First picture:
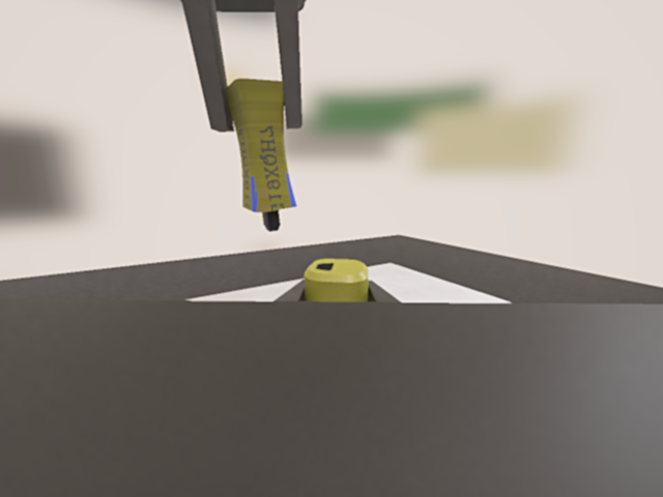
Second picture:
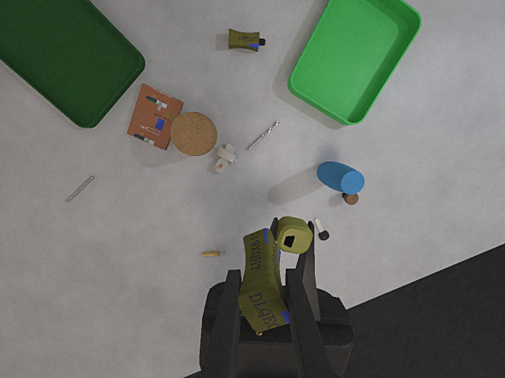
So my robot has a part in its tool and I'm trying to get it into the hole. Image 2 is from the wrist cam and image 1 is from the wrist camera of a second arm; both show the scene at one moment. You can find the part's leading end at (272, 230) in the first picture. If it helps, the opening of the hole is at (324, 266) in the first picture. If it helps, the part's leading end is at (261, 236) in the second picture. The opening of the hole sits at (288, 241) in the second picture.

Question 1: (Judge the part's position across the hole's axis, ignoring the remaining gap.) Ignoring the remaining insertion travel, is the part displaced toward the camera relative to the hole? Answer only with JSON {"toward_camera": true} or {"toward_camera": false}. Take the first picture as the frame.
{"toward_camera": false}
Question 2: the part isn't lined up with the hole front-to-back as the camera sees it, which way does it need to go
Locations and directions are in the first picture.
forward, toward the camera
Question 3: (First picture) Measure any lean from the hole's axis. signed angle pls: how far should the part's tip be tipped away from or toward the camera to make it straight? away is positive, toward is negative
-2.7°
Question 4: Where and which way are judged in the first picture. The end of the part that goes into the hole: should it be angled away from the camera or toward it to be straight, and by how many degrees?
Toward the camera, 2.7°
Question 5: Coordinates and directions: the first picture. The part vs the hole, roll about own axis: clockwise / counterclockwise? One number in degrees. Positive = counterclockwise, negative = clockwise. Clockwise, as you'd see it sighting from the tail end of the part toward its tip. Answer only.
38.6
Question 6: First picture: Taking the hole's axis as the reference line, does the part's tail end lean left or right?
Left
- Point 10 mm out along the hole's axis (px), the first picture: (324, 240)
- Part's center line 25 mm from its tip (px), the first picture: (263, 164)
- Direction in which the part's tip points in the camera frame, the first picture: [0.06, 0.95, 0.31]
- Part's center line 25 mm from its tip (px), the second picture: (262, 264)
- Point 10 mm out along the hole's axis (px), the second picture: (292, 249)
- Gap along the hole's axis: 12.1 mm
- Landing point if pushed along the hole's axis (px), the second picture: (260, 227)
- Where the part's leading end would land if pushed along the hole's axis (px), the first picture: (273, 259)
